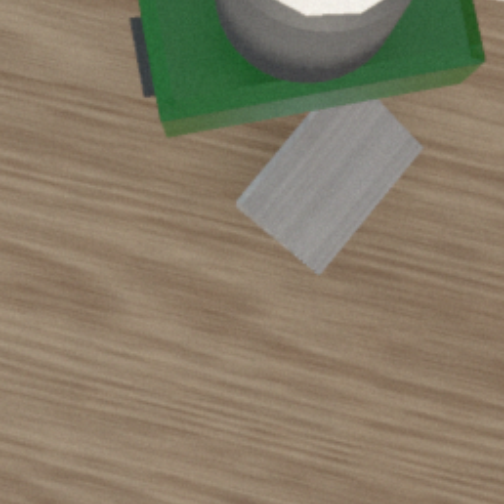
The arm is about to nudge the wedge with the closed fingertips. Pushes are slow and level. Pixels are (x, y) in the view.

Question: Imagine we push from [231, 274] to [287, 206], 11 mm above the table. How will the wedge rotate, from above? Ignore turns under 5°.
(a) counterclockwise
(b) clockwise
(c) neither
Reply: c
